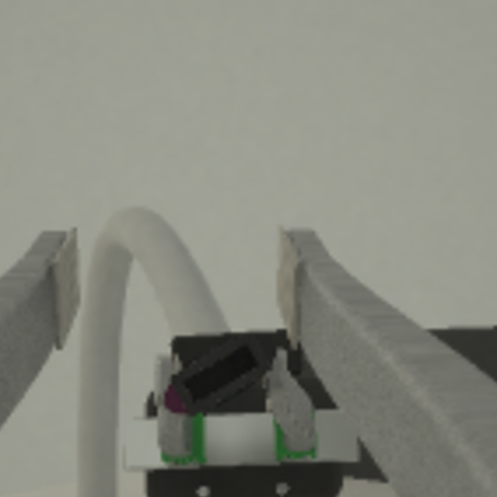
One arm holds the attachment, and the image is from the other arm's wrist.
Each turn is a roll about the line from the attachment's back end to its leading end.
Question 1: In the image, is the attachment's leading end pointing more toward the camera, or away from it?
Toward
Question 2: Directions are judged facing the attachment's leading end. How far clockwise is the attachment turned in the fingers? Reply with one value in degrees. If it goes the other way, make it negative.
-27
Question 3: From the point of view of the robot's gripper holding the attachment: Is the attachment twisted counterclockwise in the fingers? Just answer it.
No
